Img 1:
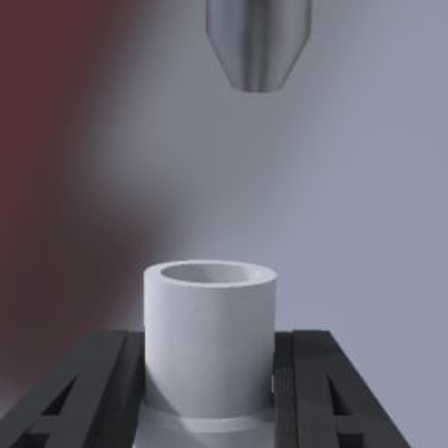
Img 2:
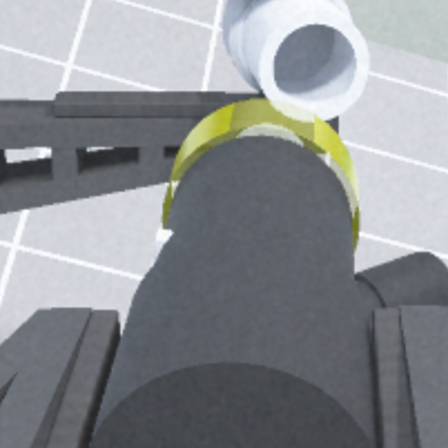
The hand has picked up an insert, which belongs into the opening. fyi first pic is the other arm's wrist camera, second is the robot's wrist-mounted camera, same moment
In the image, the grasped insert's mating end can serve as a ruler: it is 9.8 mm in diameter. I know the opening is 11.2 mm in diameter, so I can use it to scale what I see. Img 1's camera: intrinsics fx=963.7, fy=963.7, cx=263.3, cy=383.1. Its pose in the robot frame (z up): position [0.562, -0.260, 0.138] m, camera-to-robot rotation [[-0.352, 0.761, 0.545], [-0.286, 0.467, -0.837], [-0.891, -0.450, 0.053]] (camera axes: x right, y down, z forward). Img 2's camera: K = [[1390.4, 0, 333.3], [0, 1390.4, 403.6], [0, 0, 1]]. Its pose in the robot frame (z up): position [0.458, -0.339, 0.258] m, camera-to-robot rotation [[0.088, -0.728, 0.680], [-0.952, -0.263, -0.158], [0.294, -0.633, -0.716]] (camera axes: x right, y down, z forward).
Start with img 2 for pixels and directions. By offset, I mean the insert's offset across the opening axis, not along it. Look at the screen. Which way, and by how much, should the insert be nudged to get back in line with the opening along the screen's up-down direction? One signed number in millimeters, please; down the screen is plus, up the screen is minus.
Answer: -4.3 mm

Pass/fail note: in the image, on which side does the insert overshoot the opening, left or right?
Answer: Left

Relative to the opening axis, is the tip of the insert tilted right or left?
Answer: right

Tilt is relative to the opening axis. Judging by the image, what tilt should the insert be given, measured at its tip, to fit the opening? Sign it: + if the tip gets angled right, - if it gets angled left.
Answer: -12°
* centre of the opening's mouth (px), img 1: (210,272)
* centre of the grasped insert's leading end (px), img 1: (256,86)
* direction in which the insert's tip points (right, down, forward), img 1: [-0.03, 0.86, 0.50]
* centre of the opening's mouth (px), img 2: (314,67)
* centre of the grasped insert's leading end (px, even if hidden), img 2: (268,151)
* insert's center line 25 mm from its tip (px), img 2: (260,227)
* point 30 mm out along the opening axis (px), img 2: (369,136)
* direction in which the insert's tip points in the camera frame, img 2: [-0.01, -0.47, 0.88]
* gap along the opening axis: 20.2 mm
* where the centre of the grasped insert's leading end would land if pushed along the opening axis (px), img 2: (241,104)
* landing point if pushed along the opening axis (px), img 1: (250,293)
